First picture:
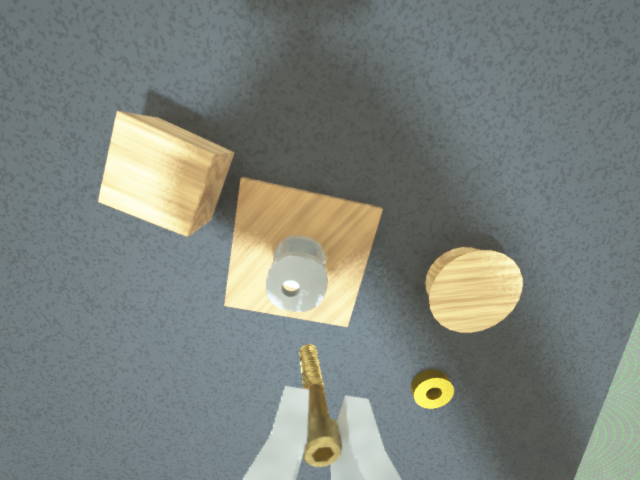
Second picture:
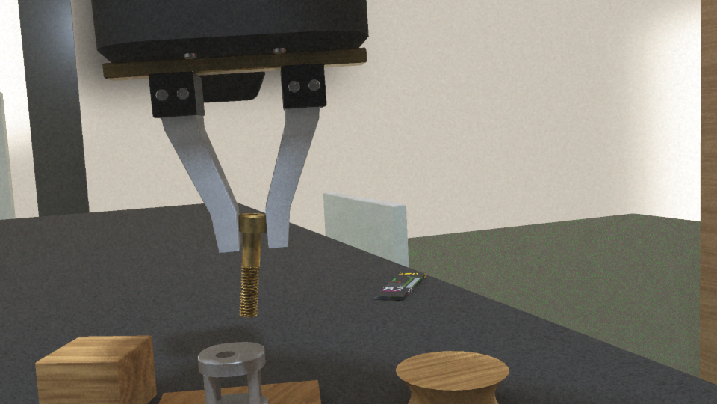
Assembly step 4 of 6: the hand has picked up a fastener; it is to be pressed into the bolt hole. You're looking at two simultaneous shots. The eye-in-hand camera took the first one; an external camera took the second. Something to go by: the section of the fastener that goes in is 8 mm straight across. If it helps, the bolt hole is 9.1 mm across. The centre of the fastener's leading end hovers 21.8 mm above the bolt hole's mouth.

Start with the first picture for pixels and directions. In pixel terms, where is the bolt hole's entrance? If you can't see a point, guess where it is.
[290, 288]
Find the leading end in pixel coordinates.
[308, 350]
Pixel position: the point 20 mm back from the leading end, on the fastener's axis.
[313, 387]
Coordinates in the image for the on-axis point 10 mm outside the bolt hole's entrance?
[288, 299]
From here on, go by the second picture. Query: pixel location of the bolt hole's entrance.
[225, 354]
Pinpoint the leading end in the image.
[248, 315]
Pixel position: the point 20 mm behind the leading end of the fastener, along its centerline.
[250, 269]
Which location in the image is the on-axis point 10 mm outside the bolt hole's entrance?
[223, 333]
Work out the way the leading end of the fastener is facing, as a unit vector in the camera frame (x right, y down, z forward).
[-0.06, 1.00, 0.07]
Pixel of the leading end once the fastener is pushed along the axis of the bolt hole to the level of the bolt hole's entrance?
[251, 364]
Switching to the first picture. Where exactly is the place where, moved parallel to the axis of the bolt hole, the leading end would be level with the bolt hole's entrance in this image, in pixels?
[308, 321]
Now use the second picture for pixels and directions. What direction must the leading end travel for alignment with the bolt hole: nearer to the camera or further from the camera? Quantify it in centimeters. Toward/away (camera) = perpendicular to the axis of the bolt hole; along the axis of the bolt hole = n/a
1.78 cm further
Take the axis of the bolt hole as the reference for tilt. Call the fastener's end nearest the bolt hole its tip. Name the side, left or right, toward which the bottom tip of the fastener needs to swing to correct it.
right
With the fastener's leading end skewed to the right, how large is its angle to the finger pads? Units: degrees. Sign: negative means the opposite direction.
-8
